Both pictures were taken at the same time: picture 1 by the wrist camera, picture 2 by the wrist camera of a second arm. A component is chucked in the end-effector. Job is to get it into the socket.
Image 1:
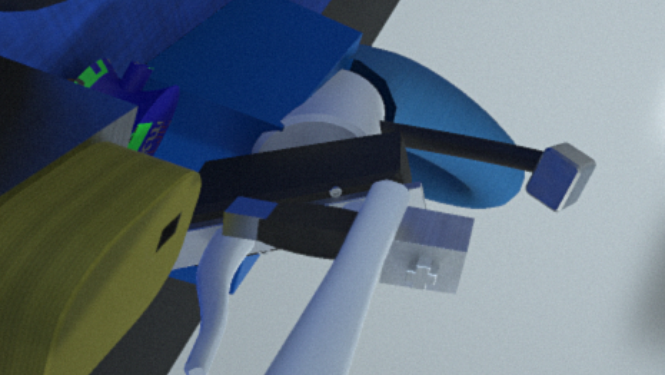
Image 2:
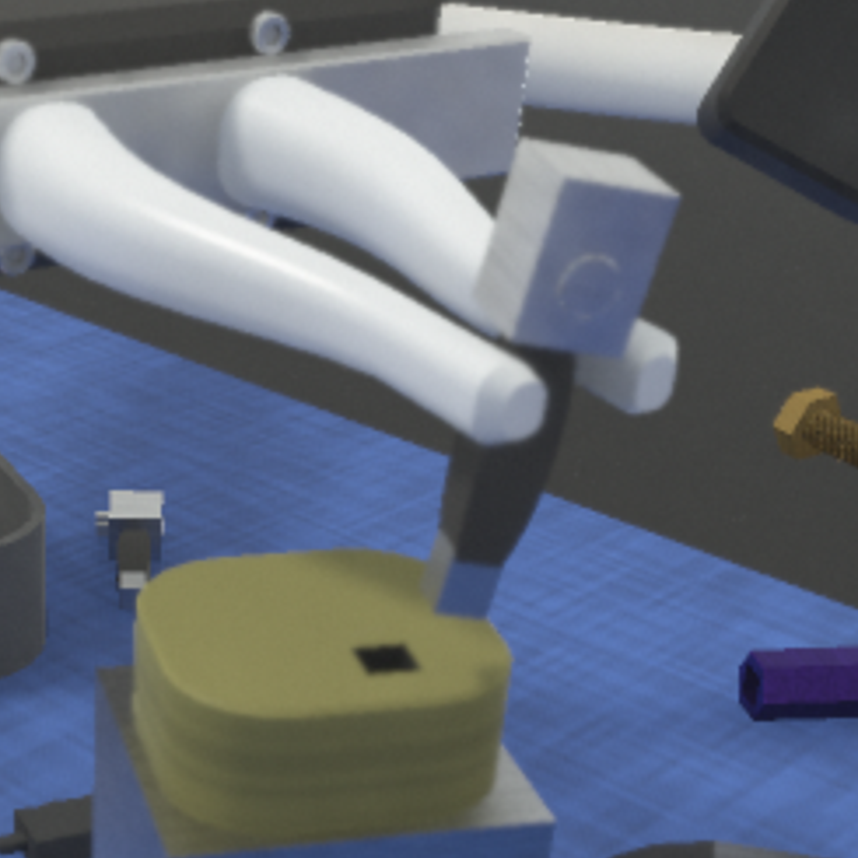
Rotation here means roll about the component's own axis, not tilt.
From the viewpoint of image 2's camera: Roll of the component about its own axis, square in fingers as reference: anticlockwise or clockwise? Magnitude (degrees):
clockwise, 20°
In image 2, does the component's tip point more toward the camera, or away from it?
away
